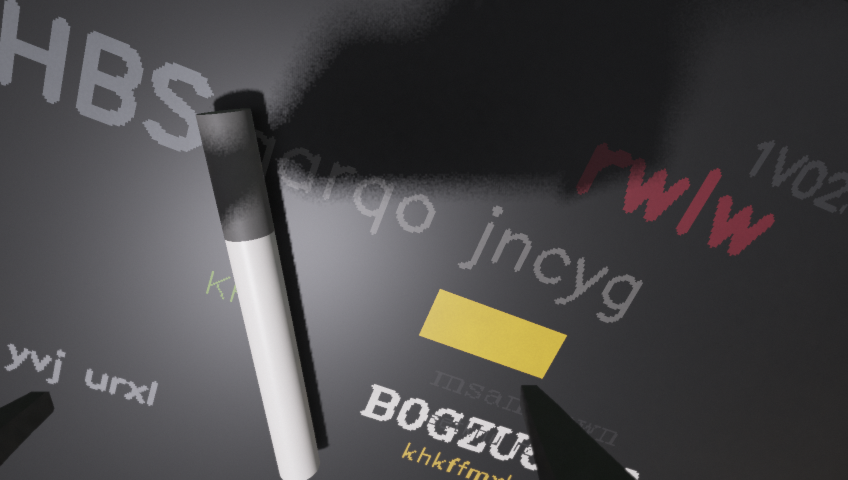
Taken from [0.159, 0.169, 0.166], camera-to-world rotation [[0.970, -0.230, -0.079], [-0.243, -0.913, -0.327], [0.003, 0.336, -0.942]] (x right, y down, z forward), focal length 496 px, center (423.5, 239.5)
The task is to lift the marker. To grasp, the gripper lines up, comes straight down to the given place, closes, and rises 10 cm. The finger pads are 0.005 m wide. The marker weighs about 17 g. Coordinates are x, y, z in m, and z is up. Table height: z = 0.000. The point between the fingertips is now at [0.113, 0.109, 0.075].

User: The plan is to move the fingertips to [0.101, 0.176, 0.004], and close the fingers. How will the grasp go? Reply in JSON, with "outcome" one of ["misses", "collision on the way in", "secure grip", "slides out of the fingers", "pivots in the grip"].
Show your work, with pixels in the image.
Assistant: Open fingertips: [71, 88] and [401, 83]
Their height above the table: 0.004 m
Way in: clear.
Between the pads: nothing. They close 0.004 m to the side of it.
Answer: {"outcome": "misses"}
